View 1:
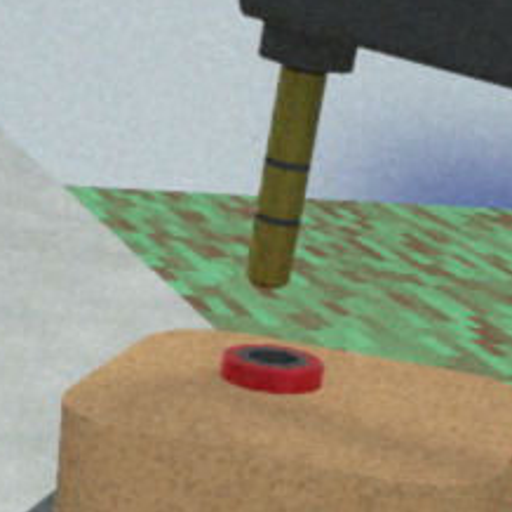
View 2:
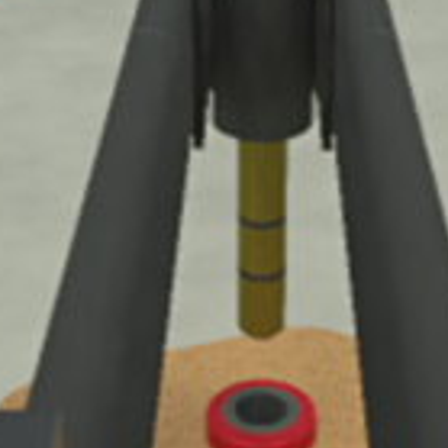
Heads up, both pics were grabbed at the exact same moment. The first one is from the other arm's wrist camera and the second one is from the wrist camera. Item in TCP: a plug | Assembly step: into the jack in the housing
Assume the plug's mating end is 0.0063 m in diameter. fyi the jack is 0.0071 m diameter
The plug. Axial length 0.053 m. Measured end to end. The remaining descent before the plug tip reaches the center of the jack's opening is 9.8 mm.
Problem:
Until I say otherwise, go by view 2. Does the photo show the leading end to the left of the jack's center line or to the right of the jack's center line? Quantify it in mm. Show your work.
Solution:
Leading end at (261, 329), jack at (261, 409)
Gap along the axis ≈ 9.8 mm
Pushed straight in, it lands at (261, 397)
Its miss has a component of 0.3 px to the left
Scale that way ≈ 7.64 px/mm
Offset = 0.3 / 7.64 = 0.0 mm
=> 0.0 mm
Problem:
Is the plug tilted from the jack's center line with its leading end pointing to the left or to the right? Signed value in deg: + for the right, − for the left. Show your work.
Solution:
Leading end at (261, 329)
30 mm back along its center line: (262, 119)
If it were straight, that would be at (262, 111)
The difference has a component of 0.7 px to the right
At about 7.99 px/mm, that's 0.7 / 7.99 = 0.1 mm
Its upper end leans asin(0.1 / 30) = 0° that way
=> 0
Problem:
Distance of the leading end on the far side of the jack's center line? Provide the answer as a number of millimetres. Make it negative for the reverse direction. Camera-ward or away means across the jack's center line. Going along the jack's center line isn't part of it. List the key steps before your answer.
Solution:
View 2: leading end at (261, 329), jack at (261, 409)
View 1: leading end at (265, 284), jack at (273, 357)
Let g be the gap along the axis, d the offset away from view 2's camera, and s the offset to the right in view 2
s ≈ 0.0 mm
In view 2 it looks 9.6 mm out along the axis: 0.83 g + 0.56 d = 9.6
In view 1 it looks -2.2 mm across the axis (right is positive): -0.83 d + 0.56 s = -2.2
Solving: g = 9.8 mm, d = 2.7 mm
=> +2.7
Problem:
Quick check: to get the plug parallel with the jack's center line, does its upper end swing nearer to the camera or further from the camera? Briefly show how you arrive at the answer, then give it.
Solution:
If it were straight, the plug would be seen about 59° from end-on
It's seen about 55° from end-on
Its upper end leans 59 - 55 = 4° nearer to the camera, so its leading end points further from the camera
=> Further
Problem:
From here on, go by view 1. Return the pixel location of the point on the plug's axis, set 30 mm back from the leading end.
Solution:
(305, 62)
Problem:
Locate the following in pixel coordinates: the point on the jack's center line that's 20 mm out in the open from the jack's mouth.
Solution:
(290, 214)
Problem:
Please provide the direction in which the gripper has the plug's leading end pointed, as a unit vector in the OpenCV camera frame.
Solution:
[-0.16, 0.88, 0.45]
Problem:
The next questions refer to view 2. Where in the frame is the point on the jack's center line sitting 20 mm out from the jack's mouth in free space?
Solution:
(261, 267)
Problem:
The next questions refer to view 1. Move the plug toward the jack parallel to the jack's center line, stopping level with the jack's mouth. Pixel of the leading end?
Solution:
(258, 352)
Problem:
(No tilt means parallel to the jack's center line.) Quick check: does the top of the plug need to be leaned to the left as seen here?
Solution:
Yes.
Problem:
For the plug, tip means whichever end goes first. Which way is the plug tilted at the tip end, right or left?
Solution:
Left
